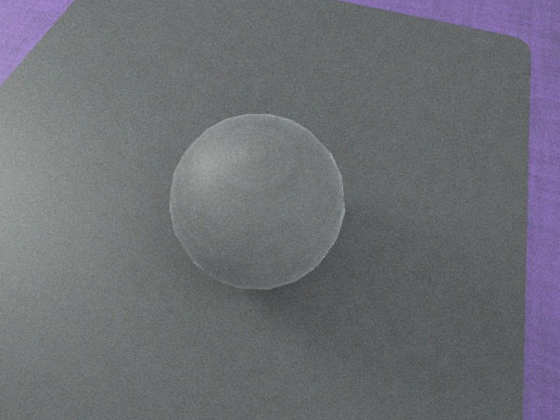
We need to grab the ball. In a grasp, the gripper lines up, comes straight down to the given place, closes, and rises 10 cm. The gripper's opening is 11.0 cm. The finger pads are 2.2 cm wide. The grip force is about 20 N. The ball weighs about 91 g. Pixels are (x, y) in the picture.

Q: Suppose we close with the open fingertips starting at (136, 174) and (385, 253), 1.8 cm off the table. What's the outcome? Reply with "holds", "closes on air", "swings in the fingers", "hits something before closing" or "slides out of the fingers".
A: holds
